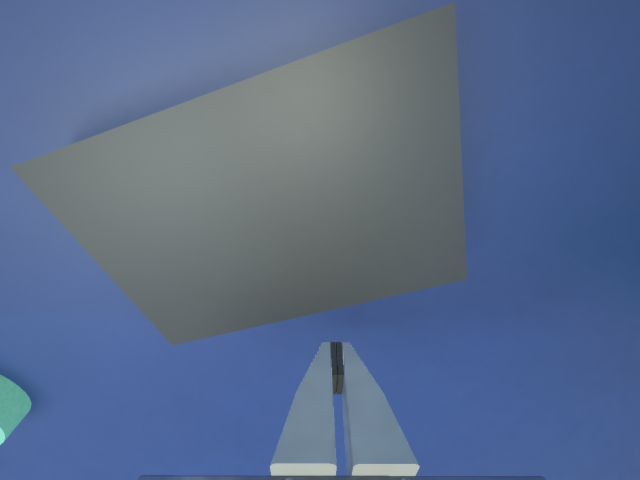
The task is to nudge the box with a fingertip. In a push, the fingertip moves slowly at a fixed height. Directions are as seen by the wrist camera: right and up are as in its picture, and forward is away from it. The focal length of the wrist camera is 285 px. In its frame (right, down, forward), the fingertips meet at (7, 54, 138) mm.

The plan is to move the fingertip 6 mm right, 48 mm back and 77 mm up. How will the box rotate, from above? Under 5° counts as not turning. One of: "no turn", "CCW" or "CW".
CCW

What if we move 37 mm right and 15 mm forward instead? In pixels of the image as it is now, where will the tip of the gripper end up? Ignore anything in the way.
(401, 340)
